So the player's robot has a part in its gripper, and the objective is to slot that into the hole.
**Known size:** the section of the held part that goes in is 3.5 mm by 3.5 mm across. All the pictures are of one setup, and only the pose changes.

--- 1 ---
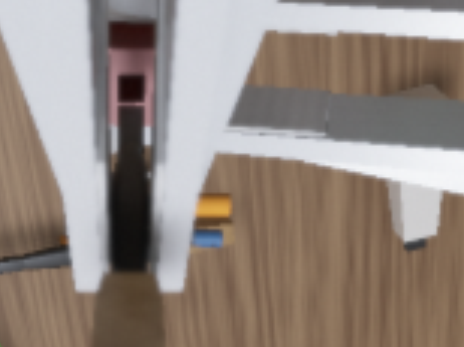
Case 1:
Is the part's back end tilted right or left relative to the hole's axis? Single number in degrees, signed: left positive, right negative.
0
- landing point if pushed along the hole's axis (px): (131, 88)

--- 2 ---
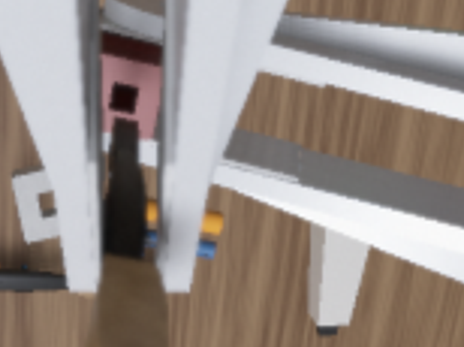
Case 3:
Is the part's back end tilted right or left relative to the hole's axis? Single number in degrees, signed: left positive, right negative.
0
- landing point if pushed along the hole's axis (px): (123, 99)

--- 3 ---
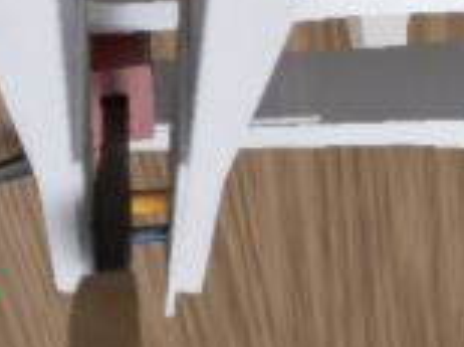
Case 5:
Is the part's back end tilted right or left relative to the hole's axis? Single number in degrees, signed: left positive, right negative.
5
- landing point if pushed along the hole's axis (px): (116, 115)

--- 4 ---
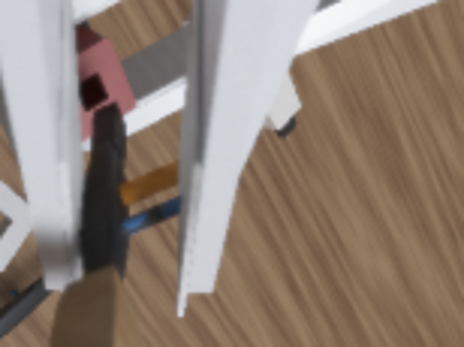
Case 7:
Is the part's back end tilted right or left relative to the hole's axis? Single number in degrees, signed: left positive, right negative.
21
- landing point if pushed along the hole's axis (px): (90, 103)

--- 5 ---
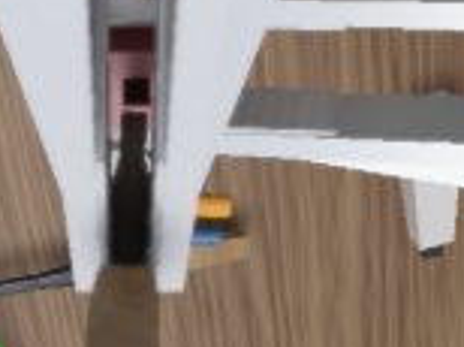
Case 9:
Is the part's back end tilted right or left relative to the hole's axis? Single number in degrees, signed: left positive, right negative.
1
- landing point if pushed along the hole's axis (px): (134, 103)

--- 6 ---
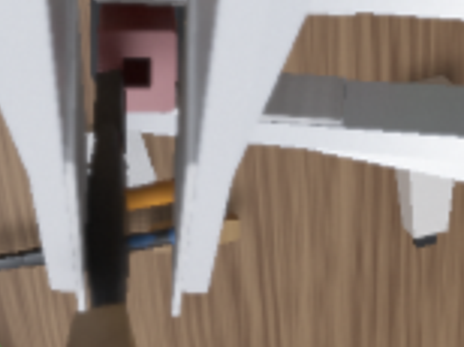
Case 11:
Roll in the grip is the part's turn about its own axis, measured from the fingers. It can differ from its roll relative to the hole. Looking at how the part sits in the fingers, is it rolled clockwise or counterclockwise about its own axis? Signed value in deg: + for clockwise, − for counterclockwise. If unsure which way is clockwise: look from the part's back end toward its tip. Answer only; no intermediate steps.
-12
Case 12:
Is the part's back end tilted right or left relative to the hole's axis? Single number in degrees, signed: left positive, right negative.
-1
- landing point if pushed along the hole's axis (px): (111, 72)

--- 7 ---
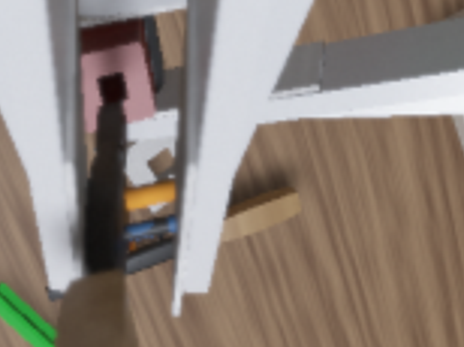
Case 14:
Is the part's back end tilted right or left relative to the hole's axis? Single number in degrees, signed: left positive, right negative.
0
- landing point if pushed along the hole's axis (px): (114, 88)

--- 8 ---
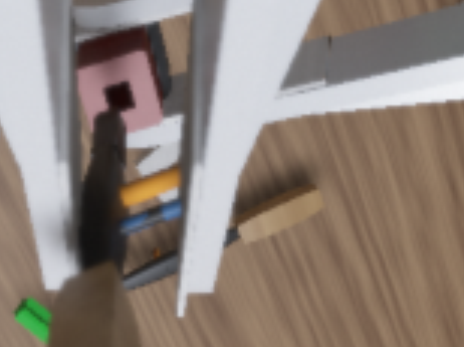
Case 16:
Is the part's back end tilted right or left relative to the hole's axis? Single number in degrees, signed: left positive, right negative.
0
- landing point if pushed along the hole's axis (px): (112, 92)
